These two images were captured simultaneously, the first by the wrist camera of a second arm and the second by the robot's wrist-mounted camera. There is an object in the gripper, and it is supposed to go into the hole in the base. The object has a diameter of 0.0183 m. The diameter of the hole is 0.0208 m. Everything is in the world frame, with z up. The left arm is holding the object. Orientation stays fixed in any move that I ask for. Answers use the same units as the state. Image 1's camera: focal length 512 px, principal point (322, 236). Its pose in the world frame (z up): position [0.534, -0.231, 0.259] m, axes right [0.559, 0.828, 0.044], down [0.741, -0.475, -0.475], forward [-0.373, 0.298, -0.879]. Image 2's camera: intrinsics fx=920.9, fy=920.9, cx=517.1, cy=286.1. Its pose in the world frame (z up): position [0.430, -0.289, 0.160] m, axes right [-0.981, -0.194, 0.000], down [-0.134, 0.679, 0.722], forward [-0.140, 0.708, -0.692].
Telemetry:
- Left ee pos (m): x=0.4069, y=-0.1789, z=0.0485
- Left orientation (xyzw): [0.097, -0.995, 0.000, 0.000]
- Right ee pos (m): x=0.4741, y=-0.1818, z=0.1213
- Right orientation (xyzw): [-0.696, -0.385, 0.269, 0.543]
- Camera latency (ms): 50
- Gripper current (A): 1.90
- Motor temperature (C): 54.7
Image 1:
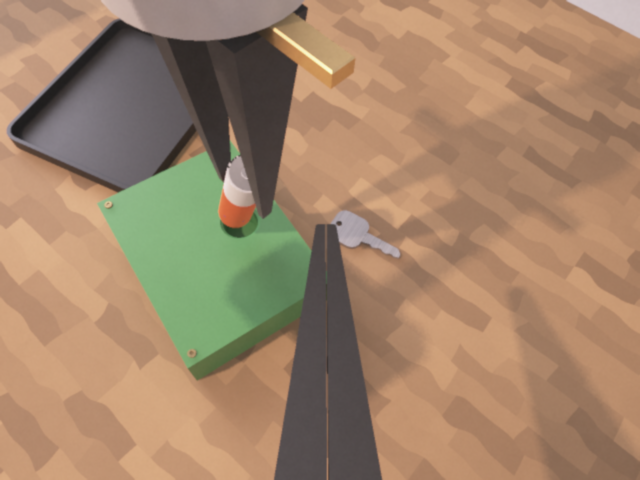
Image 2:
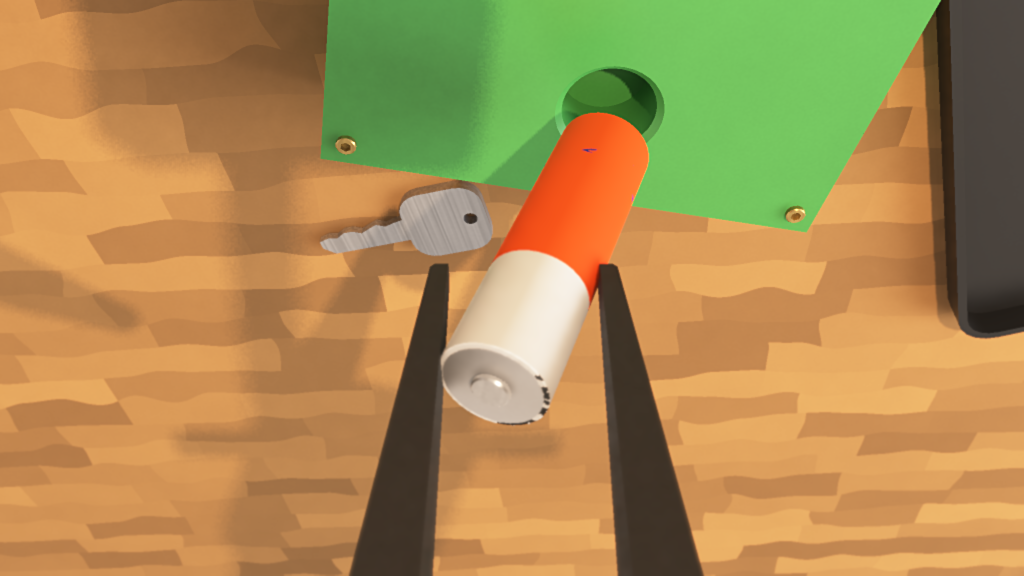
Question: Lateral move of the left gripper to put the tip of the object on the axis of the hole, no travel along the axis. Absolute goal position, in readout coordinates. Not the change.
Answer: x=0.4037, y=-0.1759, z=0.0485
